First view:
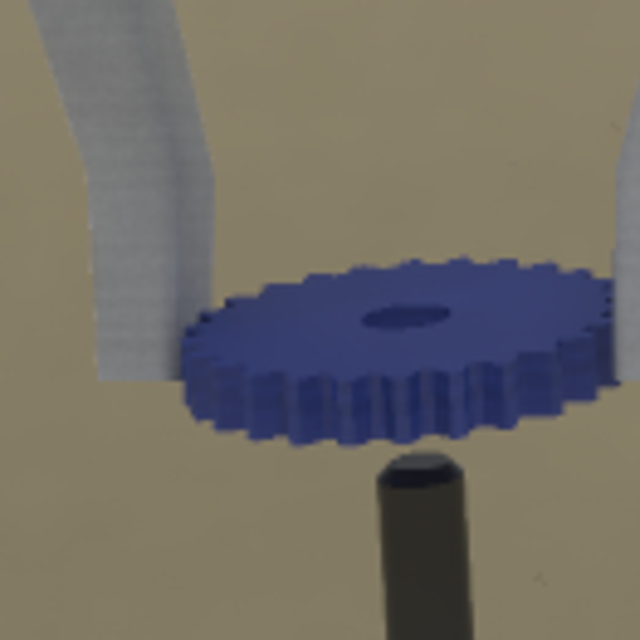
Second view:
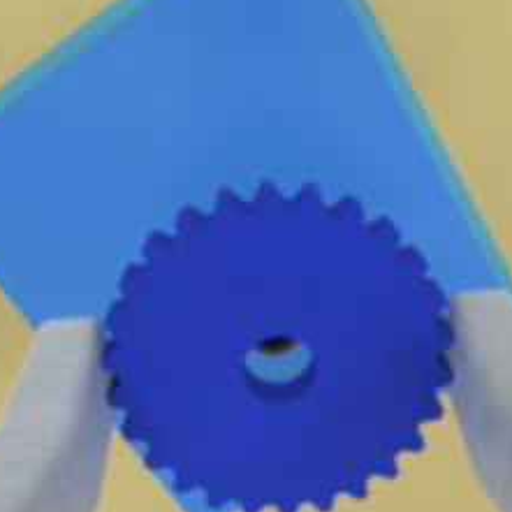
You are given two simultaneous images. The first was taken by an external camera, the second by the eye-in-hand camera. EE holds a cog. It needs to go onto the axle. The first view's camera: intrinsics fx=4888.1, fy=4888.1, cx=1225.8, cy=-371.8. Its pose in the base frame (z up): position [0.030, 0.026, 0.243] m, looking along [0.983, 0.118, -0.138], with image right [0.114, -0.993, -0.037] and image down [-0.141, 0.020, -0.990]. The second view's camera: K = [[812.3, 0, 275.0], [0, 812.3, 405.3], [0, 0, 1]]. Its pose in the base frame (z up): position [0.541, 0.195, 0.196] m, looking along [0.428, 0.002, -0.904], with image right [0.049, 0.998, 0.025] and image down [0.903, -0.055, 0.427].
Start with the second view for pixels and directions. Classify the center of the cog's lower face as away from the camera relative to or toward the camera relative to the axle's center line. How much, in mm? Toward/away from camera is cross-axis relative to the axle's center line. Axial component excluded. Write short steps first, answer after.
The second view: leading end at [277, 350], axle at [272, 330]
The first view: leading end at [410, 380], axle at [419, 460]
Let g be the gap along the axis, d the offset away from the second view's camera, and s the offset to the right in the second view
s ≈ 0.5 mm
In the second view it looks 3.4 mm out along the axis: 0.34 g + 0.94 d - 0.01 s = 3.4
In the first view it looks 9.7 mm out along the axis: 0.96 g + 0.28 d + 0.08 s = 9.7
Solving: g = 10.1 mm, d = 0.0 mm
=> 0.0 mm
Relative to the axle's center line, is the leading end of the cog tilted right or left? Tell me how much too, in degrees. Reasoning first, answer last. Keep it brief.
Leading end at [277, 350]
10 mm back along its center line: [279, 375]
If it were straight, that would be at [279, 375]
The difference has a component of 0.5 px right
At about 6.7 px/mm, that's 0.5 / 6.7 = 0.1 mm
Its tail end leans asin(0.1 / 10) = 1° that way, so its leading end points left
=> 1° left
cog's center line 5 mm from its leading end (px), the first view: [407, 340]
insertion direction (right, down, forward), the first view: [0.04, 0.99, 0.14]
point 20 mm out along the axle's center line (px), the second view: [275, 375]
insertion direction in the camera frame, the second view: [-0.03, -0.43, 0.90]
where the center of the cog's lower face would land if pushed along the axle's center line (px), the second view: [275, 329]
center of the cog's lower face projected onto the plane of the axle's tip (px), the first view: [415, 461]
